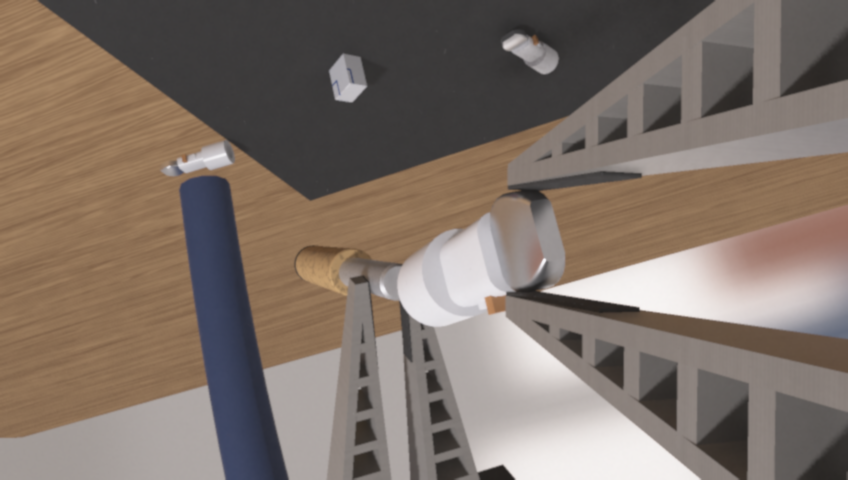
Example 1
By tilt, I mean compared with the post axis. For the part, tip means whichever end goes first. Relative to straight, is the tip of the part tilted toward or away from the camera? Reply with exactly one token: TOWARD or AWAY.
AWAY
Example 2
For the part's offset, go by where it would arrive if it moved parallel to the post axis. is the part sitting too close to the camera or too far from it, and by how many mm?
too far from the camera, 1.3 mm
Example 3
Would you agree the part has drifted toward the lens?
No
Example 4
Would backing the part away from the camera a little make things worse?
Yes
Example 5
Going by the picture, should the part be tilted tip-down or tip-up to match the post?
tip-up
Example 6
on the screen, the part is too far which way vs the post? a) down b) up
b
